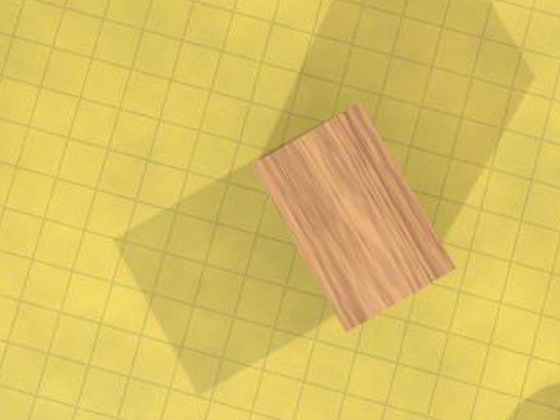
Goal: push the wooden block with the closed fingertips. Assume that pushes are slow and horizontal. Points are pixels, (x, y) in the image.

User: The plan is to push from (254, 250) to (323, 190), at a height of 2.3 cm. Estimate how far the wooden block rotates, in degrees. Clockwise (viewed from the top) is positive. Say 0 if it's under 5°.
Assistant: 17
